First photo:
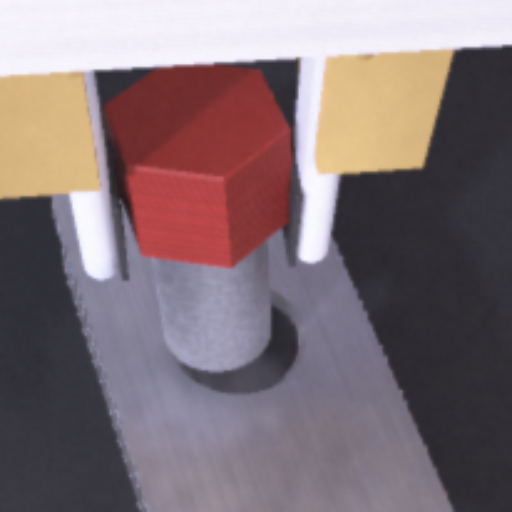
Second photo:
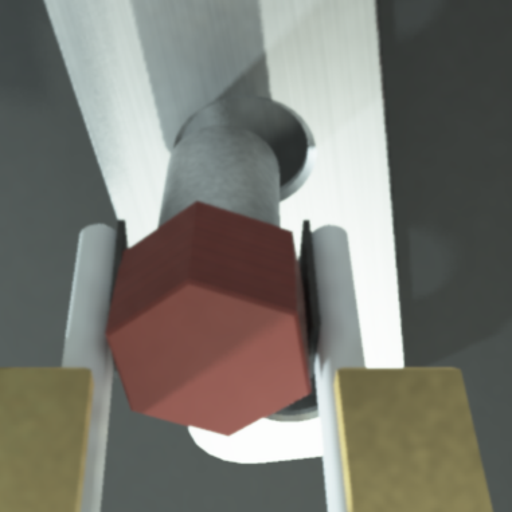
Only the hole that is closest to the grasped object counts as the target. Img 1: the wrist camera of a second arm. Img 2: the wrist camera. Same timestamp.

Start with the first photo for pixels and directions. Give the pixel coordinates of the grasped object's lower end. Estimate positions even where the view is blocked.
(218, 336)
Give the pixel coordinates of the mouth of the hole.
(238, 336)
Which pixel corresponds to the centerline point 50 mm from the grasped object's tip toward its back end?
(196, 124)
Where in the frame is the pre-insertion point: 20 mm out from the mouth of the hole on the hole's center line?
(238, 271)
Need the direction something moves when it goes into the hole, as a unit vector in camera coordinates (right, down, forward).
[-0.06, 0.45, 0.89]
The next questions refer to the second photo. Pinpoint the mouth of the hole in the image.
(244, 156)
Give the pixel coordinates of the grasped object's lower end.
(223, 168)
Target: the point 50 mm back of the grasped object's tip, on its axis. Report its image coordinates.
(210, 356)
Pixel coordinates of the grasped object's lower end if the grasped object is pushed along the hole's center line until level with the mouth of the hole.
(223, 161)
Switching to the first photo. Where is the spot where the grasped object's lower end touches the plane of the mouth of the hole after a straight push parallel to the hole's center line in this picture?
(218, 343)
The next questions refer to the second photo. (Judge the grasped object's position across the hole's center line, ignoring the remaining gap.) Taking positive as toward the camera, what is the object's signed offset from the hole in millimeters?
-1.0 mm
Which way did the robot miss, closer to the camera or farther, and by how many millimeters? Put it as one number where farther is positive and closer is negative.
+1.0 mm
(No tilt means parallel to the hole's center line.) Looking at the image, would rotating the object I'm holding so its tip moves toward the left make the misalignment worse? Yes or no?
No
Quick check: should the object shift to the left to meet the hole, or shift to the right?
It should shift to the right.
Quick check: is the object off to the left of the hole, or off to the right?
It's off to the left.
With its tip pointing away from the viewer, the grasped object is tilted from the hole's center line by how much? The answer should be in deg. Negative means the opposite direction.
5.7
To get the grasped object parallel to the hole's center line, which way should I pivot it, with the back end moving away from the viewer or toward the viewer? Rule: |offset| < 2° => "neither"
away
